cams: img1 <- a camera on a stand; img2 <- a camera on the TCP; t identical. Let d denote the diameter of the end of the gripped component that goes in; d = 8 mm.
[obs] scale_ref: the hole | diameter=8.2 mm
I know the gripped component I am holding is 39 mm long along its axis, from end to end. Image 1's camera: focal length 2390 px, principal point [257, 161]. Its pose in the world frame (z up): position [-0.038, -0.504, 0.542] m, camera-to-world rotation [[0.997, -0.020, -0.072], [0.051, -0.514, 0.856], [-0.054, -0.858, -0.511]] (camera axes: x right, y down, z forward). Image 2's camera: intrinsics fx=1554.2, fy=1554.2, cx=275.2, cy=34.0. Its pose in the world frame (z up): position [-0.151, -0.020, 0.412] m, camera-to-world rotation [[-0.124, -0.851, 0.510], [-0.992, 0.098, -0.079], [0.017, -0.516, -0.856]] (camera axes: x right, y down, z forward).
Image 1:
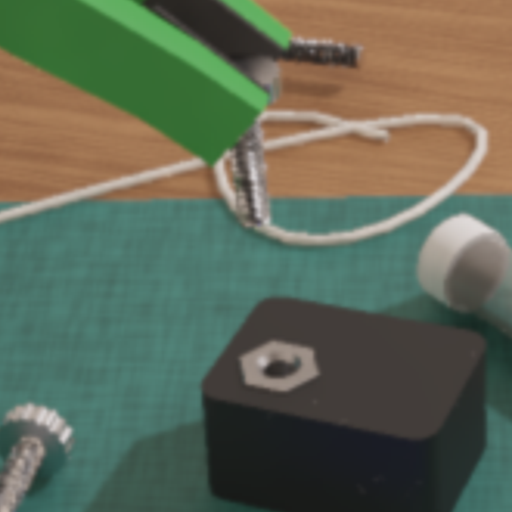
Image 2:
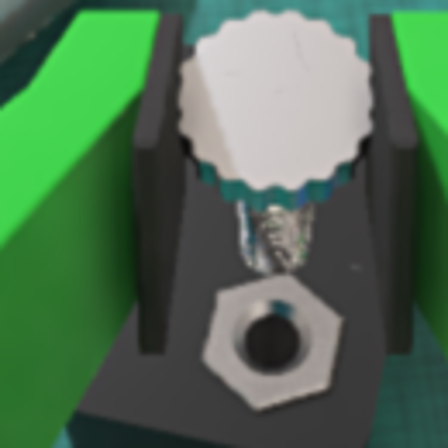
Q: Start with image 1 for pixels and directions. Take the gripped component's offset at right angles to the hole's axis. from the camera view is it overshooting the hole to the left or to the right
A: to the left
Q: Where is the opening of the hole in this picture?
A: [278, 364]
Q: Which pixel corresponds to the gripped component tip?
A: [253, 219]
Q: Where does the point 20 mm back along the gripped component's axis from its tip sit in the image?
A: [246, 145]
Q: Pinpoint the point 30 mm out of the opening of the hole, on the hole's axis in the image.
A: [272, 261]
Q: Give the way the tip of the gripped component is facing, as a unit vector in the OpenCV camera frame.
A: [0.09, 0.87, 0.49]
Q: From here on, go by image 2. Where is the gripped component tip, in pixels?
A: [275, 245]
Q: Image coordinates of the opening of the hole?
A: [272, 337]
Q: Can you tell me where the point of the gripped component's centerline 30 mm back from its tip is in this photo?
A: [275, 137]
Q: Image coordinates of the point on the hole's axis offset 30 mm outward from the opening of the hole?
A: [276, 253]
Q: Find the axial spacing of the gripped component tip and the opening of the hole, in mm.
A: 41.4 mm
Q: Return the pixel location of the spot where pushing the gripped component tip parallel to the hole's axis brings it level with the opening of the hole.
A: [270, 363]
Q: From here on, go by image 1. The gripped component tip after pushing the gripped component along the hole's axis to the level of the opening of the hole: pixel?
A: [263, 363]
